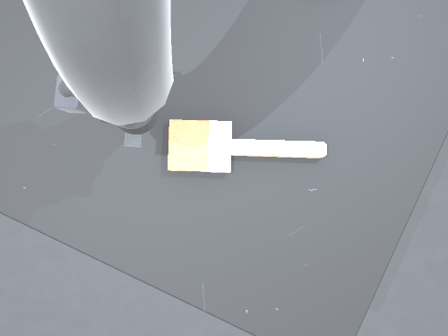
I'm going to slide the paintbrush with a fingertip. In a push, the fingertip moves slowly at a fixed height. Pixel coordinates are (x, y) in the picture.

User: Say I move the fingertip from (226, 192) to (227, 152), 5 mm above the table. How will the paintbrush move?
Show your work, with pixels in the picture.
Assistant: In the picture, it goes mostly up.
The center of mass is at (227, 147).
The push's line passes through the center of mass.
Pushing up, through the center of mass, slides it with almost no turn.
Answer: It slides along with almost no turn.
